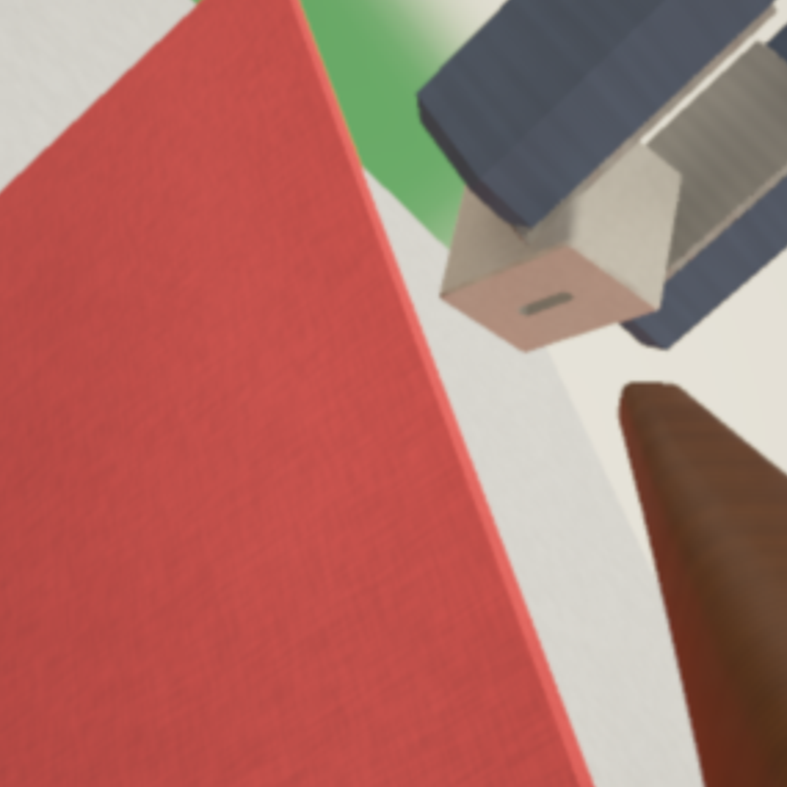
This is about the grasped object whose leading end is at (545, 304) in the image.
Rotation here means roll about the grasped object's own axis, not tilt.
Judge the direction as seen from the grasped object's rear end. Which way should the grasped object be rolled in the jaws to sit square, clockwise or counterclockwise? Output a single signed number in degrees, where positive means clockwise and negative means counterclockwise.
-12.5
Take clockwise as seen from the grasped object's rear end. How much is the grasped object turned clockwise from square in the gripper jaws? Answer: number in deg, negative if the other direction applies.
12.5
